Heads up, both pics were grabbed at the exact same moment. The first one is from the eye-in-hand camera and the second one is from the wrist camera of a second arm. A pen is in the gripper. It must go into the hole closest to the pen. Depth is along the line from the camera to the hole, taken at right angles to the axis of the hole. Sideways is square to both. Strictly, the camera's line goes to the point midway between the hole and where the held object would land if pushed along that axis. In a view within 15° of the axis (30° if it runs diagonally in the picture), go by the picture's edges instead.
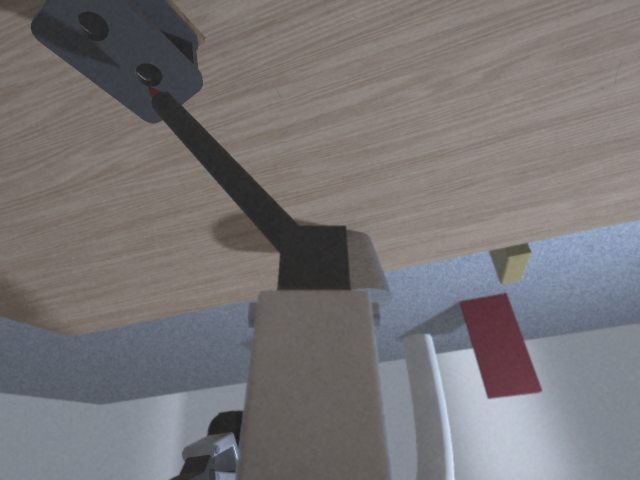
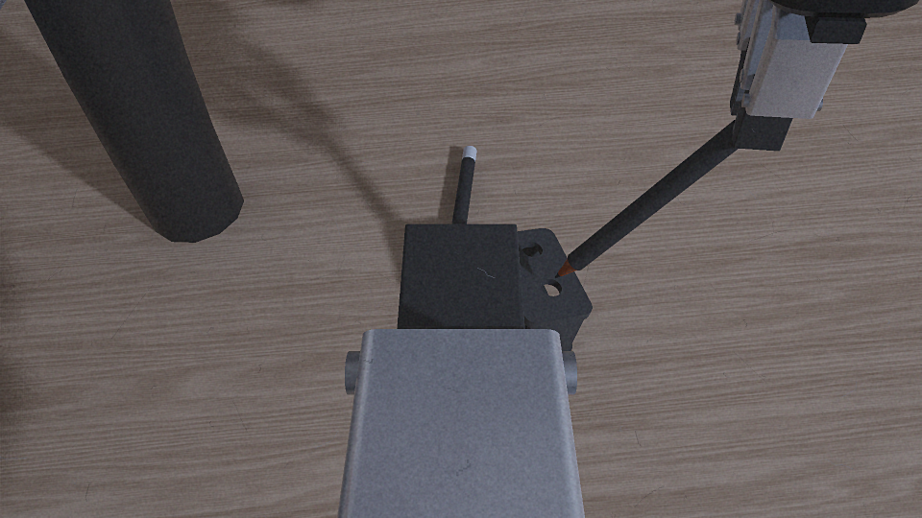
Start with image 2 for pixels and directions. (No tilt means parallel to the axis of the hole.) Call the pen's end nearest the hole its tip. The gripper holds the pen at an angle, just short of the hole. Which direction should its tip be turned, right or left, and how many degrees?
Right, 23 degrees
